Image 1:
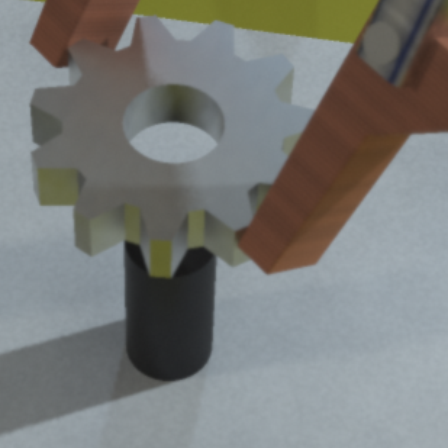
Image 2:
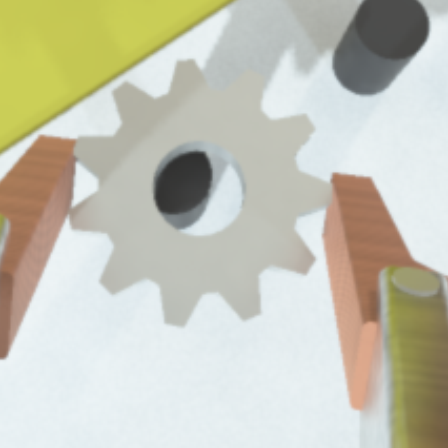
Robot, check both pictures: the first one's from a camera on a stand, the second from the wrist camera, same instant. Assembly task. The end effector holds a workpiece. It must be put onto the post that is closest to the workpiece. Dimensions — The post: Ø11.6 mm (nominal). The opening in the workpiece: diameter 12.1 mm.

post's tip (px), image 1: [170, 239]
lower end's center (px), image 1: [173, 160]
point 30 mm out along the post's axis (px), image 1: [173, 82]
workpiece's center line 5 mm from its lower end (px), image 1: [173, 135]
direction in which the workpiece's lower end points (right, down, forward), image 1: [-0.07, 0.58, 0.81]
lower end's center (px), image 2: [198, 194]
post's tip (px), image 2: [173, 174]
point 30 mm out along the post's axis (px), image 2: [170, 135]
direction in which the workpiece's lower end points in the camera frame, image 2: [0.01, 0.33, 0.94]
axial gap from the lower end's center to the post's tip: 8.8 mm
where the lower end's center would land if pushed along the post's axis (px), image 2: [197, 202]
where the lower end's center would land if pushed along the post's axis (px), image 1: [172, 204]
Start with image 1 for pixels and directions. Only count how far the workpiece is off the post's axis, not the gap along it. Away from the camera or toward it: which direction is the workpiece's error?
Away from the camera.
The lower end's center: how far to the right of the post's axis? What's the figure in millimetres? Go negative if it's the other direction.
0.2
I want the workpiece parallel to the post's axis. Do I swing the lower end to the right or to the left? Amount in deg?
0 degrees
